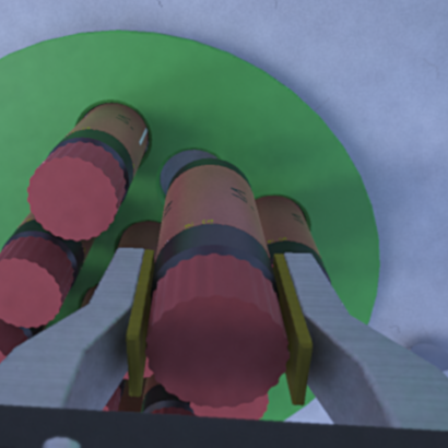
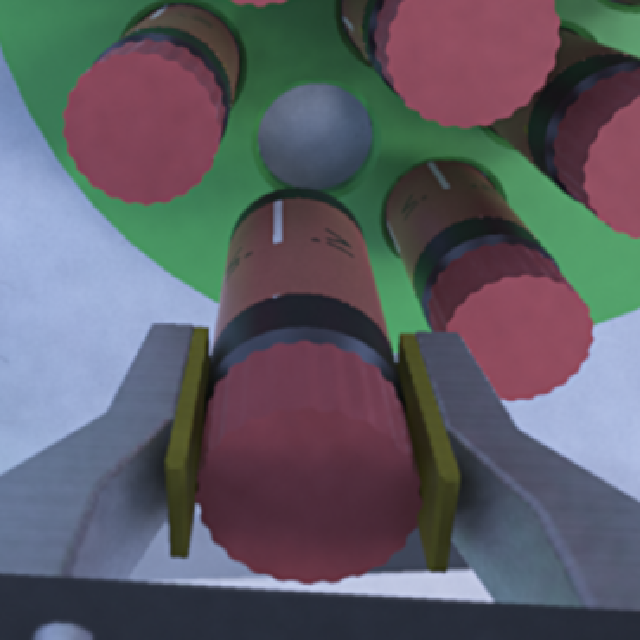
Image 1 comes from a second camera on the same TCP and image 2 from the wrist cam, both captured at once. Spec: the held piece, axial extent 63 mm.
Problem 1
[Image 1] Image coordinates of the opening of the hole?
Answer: (194, 184)

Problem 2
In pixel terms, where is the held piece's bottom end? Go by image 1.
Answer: (209, 195)

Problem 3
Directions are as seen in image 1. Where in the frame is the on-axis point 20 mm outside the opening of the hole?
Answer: (192, 208)

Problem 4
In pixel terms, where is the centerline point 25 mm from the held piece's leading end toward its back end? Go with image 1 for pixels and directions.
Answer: (211, 237)

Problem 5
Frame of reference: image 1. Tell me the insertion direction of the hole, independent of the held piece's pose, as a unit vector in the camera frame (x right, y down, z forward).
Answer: [0.10, -0.36, 0.93]

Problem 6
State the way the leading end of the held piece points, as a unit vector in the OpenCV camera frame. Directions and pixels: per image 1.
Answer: [0.08, -0.36, 0.93]

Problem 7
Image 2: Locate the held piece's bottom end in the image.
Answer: (296, 245)

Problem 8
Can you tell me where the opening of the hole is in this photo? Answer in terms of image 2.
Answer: (315, 142)

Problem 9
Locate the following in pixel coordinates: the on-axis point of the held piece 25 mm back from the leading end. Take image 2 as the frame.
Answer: (299, 314)

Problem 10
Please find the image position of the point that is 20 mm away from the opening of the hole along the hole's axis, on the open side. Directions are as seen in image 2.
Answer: (322, 171)

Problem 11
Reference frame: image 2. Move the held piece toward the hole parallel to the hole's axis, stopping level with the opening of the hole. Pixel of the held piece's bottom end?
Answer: (291, 186)

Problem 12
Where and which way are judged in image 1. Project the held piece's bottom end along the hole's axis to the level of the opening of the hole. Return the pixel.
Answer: (209, 158)

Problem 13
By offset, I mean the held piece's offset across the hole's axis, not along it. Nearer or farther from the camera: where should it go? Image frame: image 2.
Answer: nearer

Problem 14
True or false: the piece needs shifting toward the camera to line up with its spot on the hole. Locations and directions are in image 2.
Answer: True

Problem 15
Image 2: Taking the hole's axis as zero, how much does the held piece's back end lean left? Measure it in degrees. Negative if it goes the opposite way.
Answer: 1

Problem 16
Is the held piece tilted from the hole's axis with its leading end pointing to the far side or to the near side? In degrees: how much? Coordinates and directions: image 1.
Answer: 0°

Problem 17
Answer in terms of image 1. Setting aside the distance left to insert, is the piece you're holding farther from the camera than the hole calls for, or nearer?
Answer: Nearer
